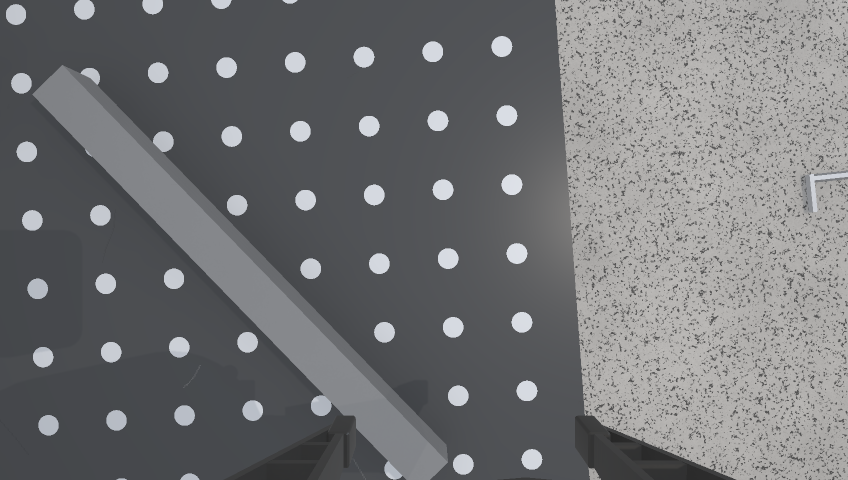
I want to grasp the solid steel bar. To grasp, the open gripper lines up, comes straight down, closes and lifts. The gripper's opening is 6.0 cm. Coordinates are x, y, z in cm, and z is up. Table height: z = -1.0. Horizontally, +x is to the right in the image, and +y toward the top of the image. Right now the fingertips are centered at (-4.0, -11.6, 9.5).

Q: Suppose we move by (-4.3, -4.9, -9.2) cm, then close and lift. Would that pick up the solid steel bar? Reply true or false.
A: false

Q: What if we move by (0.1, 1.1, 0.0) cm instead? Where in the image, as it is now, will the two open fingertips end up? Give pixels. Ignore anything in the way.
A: (361, 391) and (579, 391)

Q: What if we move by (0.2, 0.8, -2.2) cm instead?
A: (370, 383) and (562, 384)

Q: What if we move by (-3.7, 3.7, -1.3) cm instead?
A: (236, 291) and (437, 291)

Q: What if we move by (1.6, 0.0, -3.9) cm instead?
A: (415, 393) and (591, 393)

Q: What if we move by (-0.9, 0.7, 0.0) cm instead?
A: (323, 408) and (541, 408)

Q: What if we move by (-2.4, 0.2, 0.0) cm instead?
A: (268, 422) and (486, 422)
